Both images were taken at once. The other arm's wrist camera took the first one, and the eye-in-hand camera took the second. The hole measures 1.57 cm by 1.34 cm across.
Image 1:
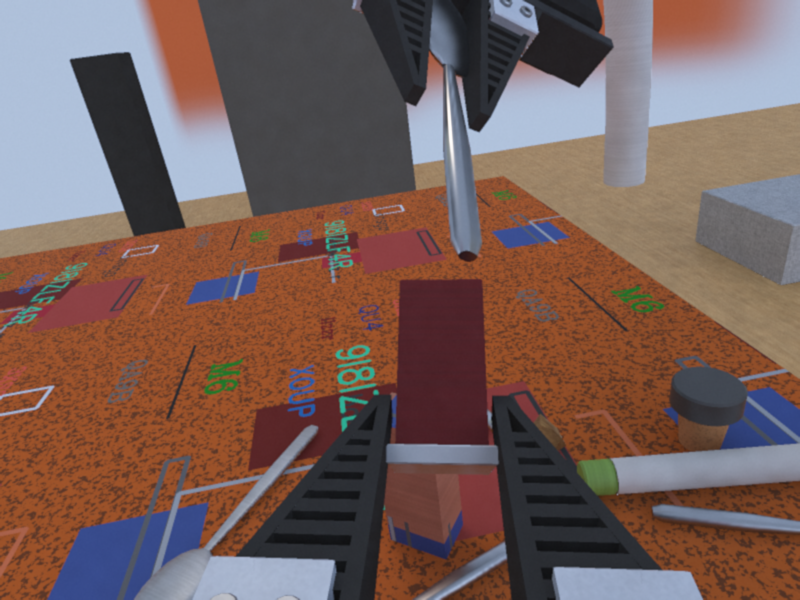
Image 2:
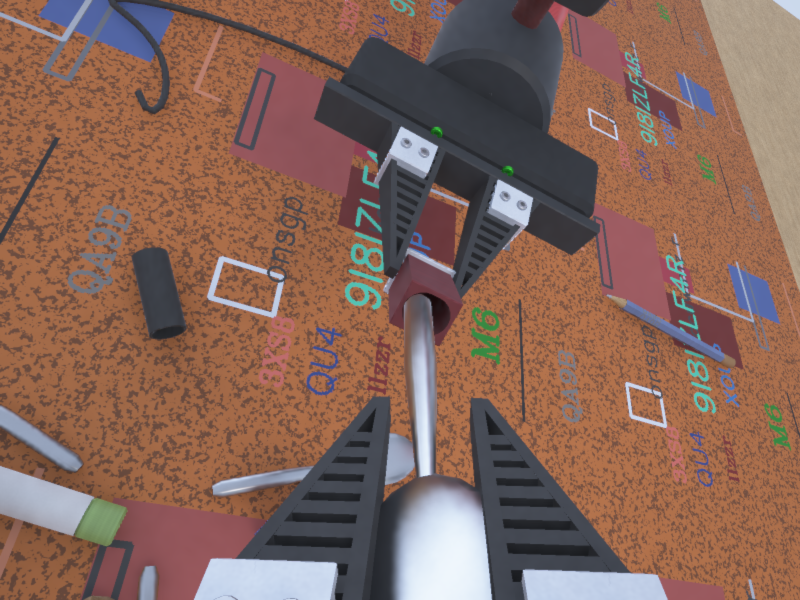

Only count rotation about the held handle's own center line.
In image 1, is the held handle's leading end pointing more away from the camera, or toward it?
Toward
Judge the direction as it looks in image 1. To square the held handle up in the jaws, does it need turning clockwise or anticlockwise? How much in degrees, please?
Anticlockwise, 15°
